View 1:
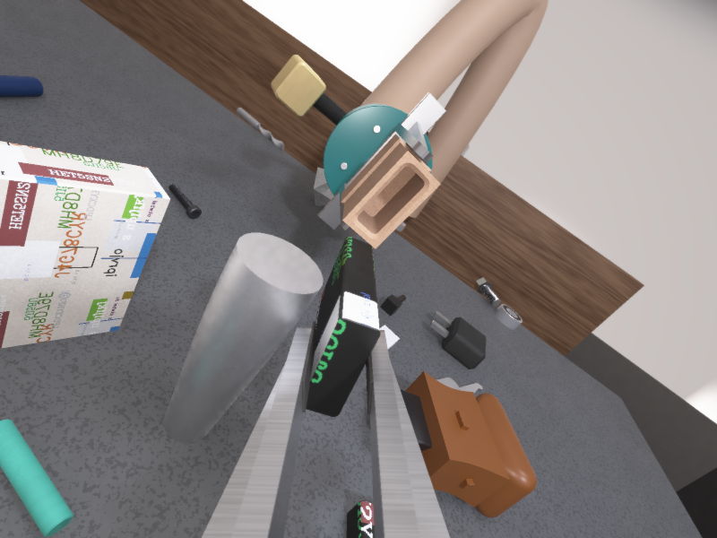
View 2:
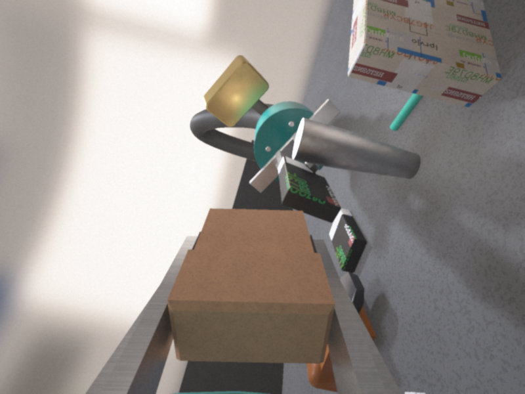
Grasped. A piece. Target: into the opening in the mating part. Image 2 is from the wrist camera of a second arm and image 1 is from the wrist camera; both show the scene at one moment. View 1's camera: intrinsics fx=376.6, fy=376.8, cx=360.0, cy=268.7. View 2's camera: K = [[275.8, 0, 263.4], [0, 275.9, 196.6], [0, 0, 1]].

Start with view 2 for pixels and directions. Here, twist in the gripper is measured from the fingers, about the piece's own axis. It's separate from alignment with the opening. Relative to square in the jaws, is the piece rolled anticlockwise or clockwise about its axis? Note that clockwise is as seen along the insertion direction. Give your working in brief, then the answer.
Across its leading end, its midline runs from [285, 195] to [337, 215]
Square in the fingers, that would run from [290, 188] to [331, 222]
So it's rolled about 20° clockwise
Final answer: Clockwise
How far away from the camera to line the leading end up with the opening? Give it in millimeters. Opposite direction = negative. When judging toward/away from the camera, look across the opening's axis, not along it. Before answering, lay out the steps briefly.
View 2: leading end at [311, 206], opening at [255, 229]
View 1: leading end at [345, 274], opening at [390, 202]
Let g be the gap along the axis, d the offset away from view 2's camera, and s the offset to the right in view 2
s ≈ 31.7 mm
In view 2 it looks 15.4 mm out along the axis: 0.53 g - 0.83 d + 0.18 s = 15.4
In view 1 it looks 23.1 mm out along the axis: 0.27 g + 0.92 d + 0.27 s = 23.1
Solving: g = 29.5 mm, d = 7.2 mm
Final answer: -7.2
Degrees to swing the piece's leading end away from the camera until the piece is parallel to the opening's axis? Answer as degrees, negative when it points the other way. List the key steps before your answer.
Leading end at [311, 206]
50 mm back along its center line: [301, 176]
If it were straight, that would be at [301, 176]
The difference has a component of 0.2 px further from the camera
At about 1.23 px/mm, that's 0.2 / 1.23 = 0.2 mm
Its tail end leans asin(0.2 / 50) = 0° that way
Final answer: 0
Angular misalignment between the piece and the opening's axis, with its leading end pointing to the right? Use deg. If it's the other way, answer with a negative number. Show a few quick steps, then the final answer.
Leading end at [311, 206]
50 mm back along its center line: [301, 176]
If it were straight, that would be at [301, 176]
The difference has a component of 0.4 px to the right
At about 1.33 px/mm, that's 0.4 / 1.33 = 0.3 mm
Its tail end leans asin(0.3 / 50) = 0° that way
Final answer: 0
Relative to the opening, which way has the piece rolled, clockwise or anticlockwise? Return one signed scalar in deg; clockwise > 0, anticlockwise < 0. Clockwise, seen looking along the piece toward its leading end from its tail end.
-20
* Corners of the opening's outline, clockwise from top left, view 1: [407, 164], [427, 184], [375, 237], [355, 219]
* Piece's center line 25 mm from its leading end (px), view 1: [343, 303]
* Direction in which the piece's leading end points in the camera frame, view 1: [-0.01, -0.42, 0.91]
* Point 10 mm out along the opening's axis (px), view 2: [256, 219]
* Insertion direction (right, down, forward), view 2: [0.00, 0.43, -0.90]
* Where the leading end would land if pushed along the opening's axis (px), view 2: [320, 232]
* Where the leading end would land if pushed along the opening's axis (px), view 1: [346, 249]
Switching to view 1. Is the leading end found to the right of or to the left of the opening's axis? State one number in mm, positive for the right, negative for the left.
-23.7
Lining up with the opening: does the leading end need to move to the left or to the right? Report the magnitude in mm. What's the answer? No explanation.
Right, 23.7 mm
